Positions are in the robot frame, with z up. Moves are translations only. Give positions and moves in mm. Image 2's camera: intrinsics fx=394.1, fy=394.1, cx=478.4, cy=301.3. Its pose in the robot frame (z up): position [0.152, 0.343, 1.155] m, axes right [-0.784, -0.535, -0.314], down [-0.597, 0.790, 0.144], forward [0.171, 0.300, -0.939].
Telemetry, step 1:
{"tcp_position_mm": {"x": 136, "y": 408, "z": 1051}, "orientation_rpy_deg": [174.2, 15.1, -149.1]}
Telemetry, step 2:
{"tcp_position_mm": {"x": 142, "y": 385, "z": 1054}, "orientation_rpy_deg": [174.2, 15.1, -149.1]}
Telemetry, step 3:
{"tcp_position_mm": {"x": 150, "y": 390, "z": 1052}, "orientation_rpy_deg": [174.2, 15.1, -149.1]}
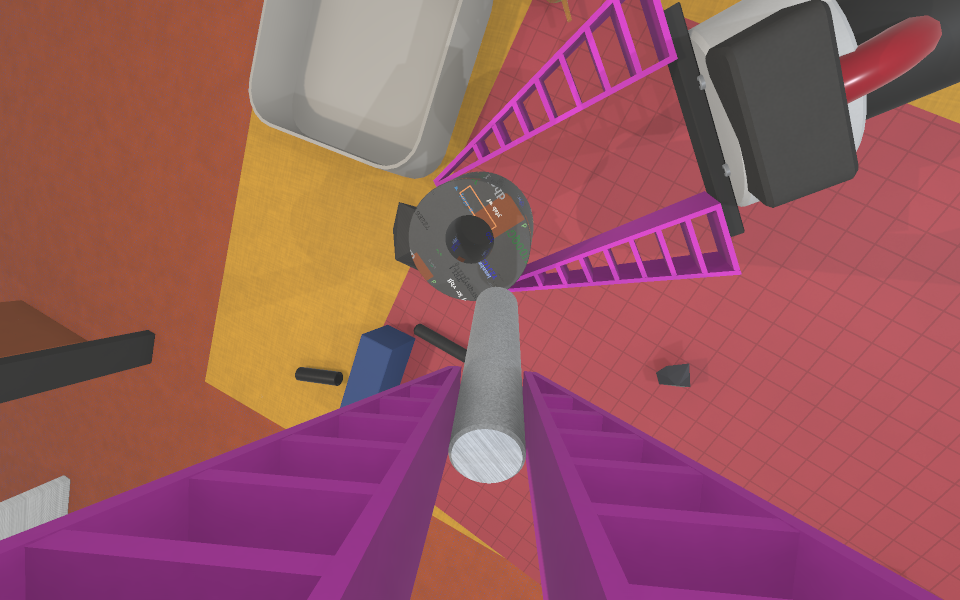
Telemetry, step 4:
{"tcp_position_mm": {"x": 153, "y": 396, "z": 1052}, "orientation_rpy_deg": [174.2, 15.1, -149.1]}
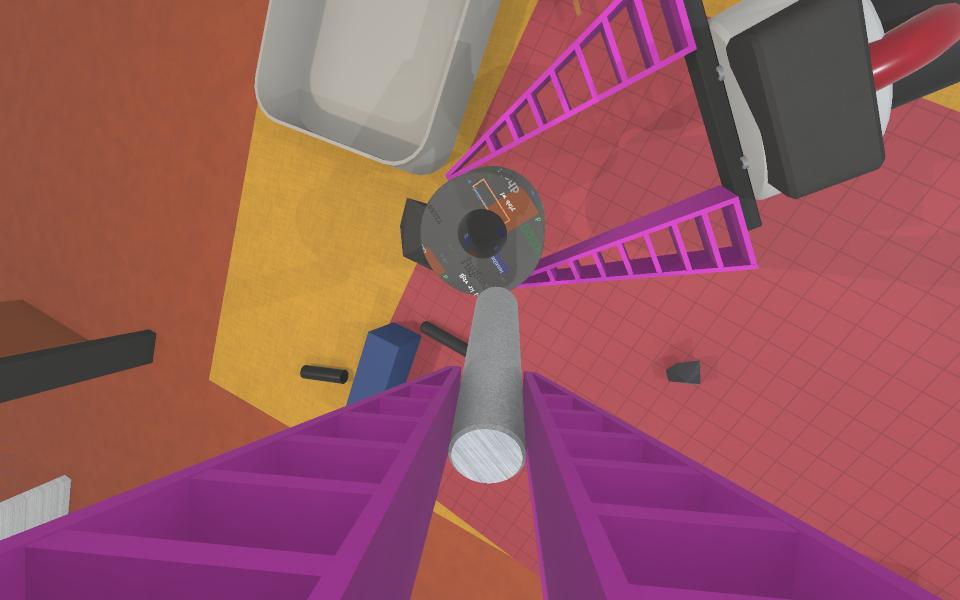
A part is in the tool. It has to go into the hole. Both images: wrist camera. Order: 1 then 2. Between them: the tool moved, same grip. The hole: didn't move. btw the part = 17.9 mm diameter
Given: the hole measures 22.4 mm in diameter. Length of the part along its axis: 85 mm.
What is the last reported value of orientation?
[174.2, 15.1, -149.1]
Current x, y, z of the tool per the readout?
{"x": 153, "y": 396, "z": 1052}
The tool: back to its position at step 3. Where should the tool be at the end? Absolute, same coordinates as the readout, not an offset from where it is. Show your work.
Now at {"x": 153, "y": 396, "z": 1052}
Move by {"x": -3, "y": -6, "z": 0}
x: 153 - 3 = 150
y: 396 - 6 = 390
z: 1052 + 0 = 1052
Answer: {"x": 150, "y": 390, "z": 1052}
